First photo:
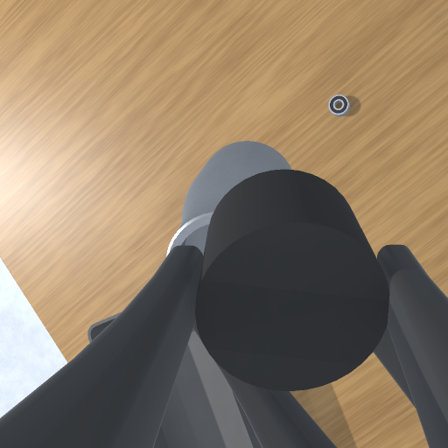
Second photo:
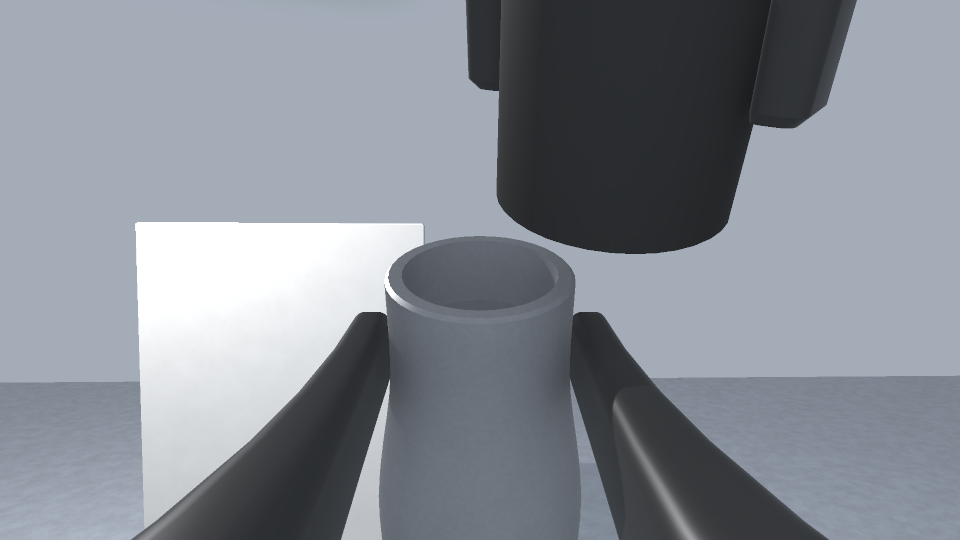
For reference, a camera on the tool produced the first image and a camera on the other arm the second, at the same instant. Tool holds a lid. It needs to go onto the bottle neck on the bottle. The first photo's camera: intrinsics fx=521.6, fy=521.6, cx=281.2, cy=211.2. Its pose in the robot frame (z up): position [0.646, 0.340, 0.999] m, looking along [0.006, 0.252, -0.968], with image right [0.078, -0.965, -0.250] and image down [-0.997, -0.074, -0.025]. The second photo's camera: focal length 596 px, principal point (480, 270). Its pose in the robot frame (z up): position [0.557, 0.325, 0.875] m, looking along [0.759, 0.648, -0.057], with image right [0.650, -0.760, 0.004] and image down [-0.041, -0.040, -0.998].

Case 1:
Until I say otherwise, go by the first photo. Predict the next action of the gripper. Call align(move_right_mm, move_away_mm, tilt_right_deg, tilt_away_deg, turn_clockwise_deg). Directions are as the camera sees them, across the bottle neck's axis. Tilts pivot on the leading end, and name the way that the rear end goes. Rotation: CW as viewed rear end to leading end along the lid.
align(-13.1, 15.2, -5, -4, 0)

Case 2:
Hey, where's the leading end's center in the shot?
(282, 240)

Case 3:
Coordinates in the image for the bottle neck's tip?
(224, 268)

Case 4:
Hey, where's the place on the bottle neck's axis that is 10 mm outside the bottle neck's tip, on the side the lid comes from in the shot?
(219, 284)

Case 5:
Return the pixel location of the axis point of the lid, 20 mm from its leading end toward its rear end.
(289, 283)

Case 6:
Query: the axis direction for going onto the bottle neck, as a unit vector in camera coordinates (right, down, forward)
[0.01, -0.29, 0.96]

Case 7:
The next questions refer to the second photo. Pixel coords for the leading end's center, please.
(609, 196)

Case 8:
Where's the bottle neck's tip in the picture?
(480, 271)

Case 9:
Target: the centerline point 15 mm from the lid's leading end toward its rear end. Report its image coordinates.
(622, 100)

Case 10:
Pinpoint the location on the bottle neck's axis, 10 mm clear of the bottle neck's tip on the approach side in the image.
(480, 214)

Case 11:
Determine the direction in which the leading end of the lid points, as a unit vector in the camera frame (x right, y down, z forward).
[-0.01, 0.84, 0.54]

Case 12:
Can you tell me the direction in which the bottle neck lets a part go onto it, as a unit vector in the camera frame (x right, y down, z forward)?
[0.00, 0.90, 0.44]

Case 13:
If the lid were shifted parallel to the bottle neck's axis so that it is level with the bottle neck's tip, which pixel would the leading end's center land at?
(602, 271)

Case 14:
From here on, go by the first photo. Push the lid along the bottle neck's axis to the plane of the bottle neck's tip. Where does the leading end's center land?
(283, 223)

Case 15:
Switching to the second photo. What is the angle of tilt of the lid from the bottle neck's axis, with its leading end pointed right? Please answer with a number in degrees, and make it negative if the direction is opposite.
-1

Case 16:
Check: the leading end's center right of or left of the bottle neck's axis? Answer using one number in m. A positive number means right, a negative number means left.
0.0199

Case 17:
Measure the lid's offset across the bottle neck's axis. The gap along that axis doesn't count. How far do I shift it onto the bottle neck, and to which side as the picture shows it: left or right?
19.9 mm to the left
